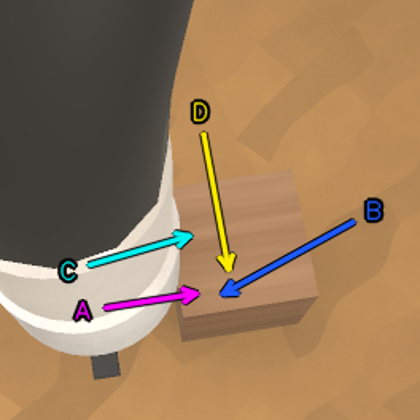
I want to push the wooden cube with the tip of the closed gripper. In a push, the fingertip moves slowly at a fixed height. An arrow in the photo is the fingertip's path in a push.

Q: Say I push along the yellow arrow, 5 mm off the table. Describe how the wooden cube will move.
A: It slides along with almost no turn.
